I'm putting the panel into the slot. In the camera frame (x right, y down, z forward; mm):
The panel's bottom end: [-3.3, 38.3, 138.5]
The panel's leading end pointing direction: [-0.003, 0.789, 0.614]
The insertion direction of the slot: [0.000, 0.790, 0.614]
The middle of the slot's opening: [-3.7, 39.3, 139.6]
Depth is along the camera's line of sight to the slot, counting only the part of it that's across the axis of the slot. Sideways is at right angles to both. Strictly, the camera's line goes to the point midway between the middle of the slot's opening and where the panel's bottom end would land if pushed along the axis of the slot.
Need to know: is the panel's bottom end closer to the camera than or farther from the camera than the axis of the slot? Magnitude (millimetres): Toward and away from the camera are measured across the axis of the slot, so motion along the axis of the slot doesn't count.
Closer, 0.2 mm
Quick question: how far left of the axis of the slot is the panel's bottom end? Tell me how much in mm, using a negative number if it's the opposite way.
-0.4
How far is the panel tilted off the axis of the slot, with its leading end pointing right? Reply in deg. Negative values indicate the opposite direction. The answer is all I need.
0
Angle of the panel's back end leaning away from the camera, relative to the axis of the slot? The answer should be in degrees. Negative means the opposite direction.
0
